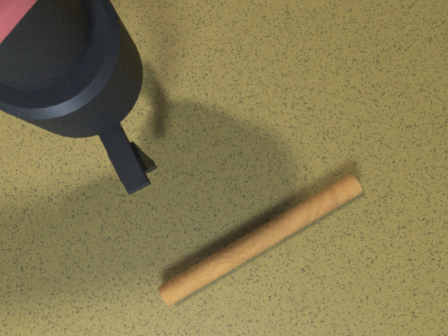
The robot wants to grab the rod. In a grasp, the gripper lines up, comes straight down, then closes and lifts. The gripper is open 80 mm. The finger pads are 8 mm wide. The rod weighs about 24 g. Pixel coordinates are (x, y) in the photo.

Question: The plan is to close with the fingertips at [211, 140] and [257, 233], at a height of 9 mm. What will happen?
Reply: A finger hits the rod on the way in.
